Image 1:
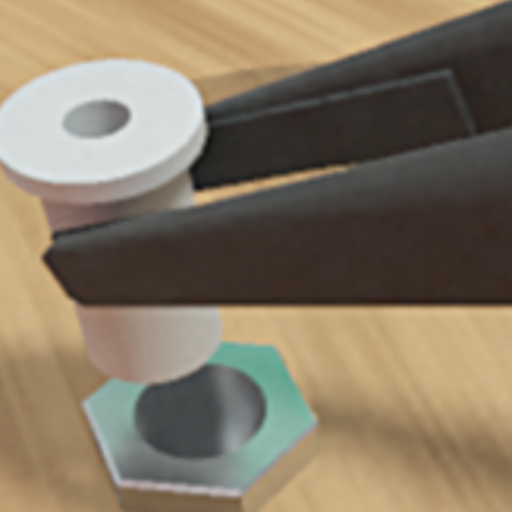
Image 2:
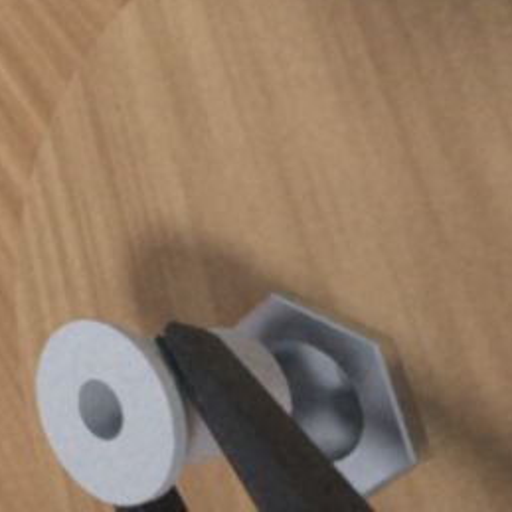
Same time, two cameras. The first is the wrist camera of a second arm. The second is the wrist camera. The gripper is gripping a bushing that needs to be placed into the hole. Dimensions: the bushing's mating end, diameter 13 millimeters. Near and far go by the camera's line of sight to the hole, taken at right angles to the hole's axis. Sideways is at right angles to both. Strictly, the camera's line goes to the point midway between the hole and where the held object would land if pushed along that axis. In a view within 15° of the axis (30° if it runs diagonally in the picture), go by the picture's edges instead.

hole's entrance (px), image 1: [200, 410]
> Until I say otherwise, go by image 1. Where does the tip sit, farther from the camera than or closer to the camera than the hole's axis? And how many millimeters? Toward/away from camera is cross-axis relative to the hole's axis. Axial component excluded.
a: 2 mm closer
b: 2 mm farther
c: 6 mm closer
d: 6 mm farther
b
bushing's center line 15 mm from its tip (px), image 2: [153, 400]
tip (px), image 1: [155, 336]
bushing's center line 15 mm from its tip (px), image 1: [120, 206]
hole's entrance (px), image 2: [302, 400]
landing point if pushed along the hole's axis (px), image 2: [274, 375]
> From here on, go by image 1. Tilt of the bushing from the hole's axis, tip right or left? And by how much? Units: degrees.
3 degrees right
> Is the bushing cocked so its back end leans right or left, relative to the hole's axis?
left
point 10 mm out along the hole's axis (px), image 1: [187, 335]
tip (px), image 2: [236, 386]
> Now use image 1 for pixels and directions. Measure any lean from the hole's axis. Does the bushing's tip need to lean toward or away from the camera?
It needs to lean away from the camera.
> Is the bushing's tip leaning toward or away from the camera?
It's leaning toward the camera.
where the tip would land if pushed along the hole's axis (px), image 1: [167, 399]
